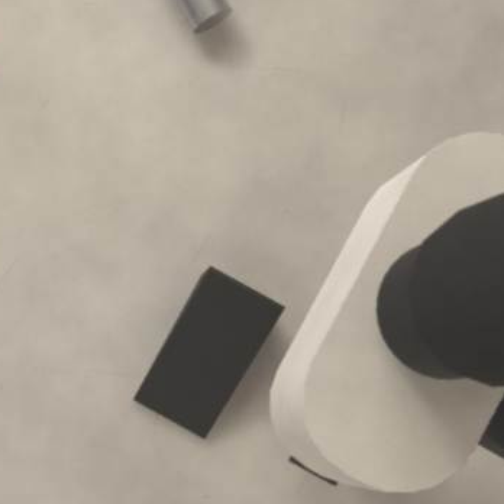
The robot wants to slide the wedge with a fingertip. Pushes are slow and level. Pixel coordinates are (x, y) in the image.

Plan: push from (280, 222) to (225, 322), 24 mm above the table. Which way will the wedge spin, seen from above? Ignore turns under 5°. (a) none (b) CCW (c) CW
a

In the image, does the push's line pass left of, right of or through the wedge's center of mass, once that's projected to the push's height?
Through it

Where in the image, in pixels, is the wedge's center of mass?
(215, 337)

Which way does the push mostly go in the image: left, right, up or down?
down
